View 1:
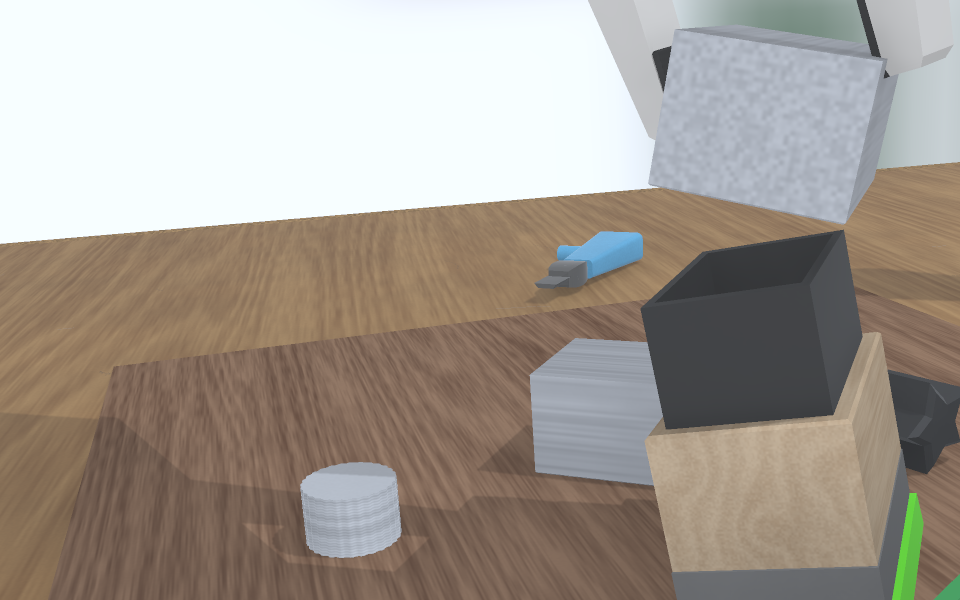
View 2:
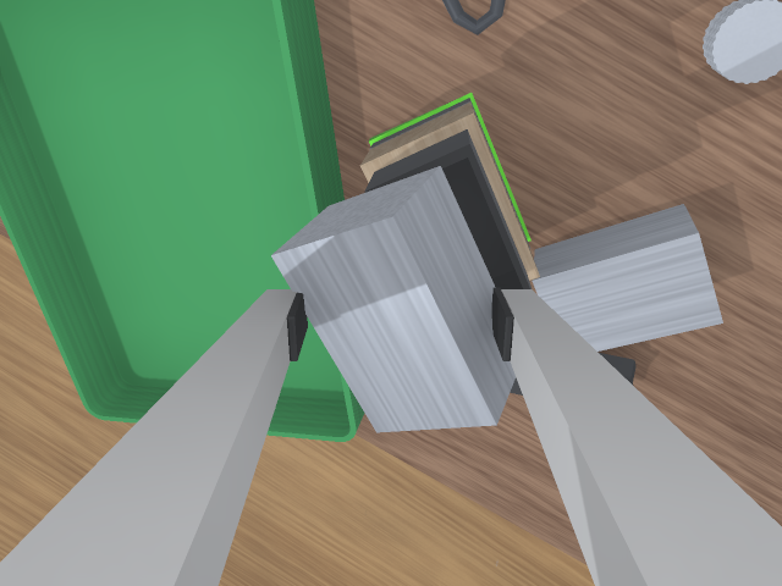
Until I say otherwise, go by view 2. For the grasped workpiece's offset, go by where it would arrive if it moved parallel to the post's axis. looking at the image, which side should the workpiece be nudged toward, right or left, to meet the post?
right
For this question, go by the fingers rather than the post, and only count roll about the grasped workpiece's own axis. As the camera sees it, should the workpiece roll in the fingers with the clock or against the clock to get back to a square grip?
with the clock
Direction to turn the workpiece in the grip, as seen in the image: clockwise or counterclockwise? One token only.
clockwise
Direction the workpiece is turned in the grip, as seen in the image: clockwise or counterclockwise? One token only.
counterclockwise
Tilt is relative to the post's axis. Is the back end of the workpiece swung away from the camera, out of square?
Yes
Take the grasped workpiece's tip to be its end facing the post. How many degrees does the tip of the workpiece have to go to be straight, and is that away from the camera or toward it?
10°, away from the camera
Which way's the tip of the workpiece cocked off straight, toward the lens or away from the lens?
Toward
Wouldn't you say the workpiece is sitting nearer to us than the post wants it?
No
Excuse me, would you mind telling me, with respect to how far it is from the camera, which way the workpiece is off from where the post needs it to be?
Too far from the camera
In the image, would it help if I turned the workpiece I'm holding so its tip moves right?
No
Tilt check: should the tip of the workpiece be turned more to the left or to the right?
left
